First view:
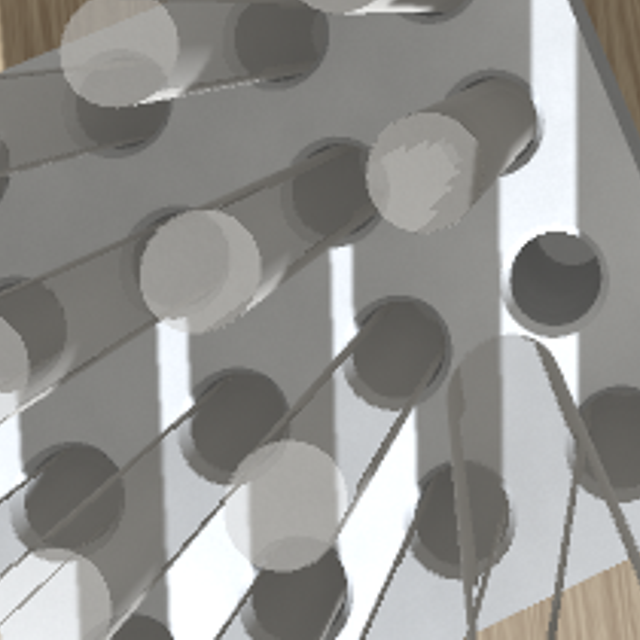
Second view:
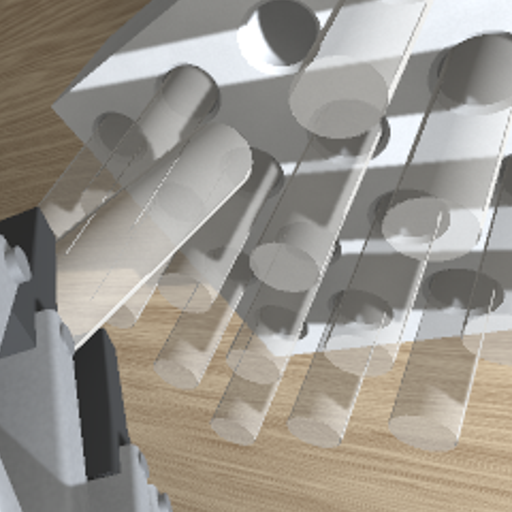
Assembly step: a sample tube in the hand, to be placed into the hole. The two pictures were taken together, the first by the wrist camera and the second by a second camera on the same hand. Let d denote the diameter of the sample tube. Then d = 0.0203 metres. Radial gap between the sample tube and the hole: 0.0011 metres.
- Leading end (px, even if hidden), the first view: [504, 392]
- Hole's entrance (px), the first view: [554, 280]
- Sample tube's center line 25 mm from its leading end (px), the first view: [522, 459]
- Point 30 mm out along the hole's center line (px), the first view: [539, 325]
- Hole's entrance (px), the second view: [278, 37]
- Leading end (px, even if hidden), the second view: [218, 157]
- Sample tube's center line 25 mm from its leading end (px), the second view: [175, 195]
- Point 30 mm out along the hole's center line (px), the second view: [244, 92]
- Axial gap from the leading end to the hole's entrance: 57.6 mm
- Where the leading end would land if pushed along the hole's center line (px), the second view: [286, 44]
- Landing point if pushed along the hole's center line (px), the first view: [542, 289]

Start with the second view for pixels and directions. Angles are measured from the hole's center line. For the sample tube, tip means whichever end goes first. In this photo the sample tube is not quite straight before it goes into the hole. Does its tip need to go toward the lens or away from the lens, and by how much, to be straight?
Toward the lens, 11°

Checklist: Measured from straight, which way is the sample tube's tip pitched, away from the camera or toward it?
The tip is pitched 11° away from the camera.

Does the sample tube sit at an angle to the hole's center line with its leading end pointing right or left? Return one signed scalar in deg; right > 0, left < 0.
10

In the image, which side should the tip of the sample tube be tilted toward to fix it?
Left

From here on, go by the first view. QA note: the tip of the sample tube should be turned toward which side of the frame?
Right
